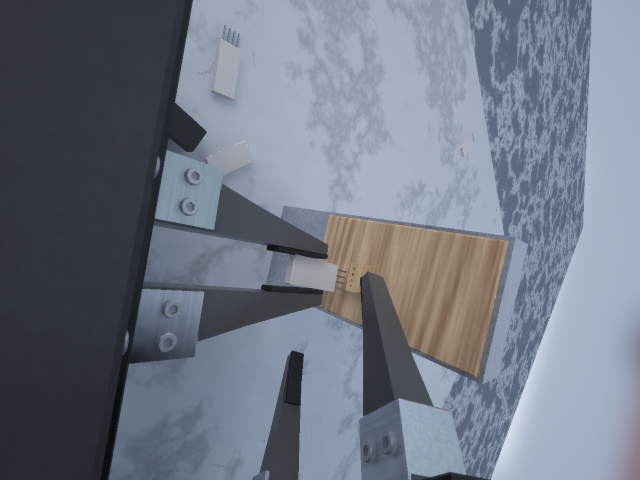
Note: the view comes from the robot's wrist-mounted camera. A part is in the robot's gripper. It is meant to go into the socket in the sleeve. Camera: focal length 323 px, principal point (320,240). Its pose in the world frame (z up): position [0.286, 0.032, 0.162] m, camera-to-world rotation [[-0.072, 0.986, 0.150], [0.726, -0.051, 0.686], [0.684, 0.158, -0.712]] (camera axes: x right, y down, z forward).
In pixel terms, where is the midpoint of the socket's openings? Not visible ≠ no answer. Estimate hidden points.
(351,277)
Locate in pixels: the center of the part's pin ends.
(344,280)
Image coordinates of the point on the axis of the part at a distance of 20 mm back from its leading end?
(313,273)
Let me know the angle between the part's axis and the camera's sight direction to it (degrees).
39
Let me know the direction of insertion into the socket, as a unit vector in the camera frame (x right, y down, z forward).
[0.69, 0.16, 0.70]
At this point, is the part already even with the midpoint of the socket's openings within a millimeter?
Yes
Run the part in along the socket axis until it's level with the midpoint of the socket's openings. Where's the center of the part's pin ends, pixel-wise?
(345,280)
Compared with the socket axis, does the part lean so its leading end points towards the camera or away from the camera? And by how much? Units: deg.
1° away
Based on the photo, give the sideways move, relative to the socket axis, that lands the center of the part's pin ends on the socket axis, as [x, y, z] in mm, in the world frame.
[-2.2, 0.5, 3.1]
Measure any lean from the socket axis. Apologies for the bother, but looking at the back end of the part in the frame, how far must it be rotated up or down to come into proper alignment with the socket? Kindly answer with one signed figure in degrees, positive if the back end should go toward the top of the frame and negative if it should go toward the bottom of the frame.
-4°
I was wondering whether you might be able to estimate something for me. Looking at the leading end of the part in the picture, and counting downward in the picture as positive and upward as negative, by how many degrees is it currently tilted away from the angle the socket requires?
+4°
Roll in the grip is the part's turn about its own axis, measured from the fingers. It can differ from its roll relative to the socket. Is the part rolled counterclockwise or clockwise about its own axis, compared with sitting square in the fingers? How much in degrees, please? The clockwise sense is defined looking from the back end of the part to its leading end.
0°
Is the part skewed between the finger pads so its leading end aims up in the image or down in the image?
Down
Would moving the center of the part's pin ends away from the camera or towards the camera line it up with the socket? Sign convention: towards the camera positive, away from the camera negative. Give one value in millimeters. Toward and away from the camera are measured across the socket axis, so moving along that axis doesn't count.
3.4
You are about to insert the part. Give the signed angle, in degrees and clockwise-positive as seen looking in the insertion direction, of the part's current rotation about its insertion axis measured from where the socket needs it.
-9°
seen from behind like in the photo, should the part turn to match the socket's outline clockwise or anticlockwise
clockwise
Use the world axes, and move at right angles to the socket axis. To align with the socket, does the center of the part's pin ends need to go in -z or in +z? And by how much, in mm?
3.1 mm +z
